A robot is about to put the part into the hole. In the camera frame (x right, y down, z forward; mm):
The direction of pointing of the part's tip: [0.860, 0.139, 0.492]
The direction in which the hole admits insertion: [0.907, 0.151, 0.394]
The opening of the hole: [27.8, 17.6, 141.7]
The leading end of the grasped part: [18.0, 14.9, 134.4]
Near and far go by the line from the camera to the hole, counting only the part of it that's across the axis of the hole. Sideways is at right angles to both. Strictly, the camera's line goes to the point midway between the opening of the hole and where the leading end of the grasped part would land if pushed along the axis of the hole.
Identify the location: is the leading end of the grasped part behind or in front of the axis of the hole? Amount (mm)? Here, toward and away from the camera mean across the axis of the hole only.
In front, 2.8 mm
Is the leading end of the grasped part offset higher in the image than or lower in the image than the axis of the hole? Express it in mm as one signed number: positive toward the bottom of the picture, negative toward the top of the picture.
-0.8
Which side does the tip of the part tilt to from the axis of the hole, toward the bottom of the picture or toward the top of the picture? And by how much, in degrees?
Up, 1°
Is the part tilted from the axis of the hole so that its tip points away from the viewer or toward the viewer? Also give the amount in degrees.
Away, 6°
